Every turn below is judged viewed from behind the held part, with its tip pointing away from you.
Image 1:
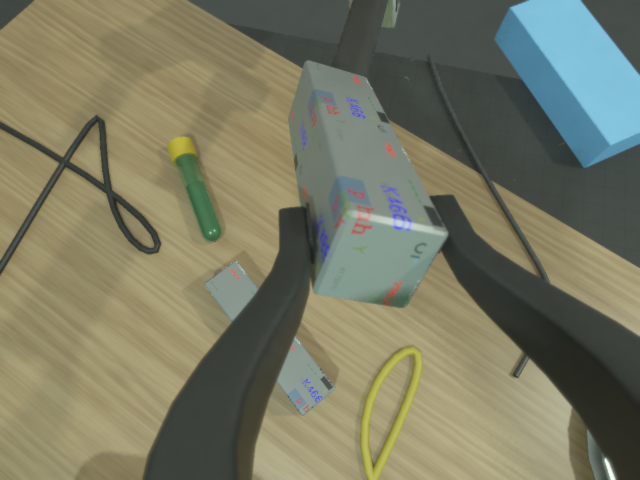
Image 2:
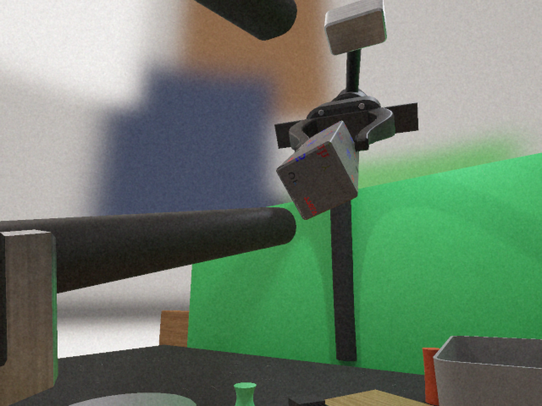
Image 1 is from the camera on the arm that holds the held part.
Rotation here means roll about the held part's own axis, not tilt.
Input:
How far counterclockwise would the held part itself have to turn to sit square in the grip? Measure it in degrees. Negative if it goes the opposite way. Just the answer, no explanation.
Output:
+21
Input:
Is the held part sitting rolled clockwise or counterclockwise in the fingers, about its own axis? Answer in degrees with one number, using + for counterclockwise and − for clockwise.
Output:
-21
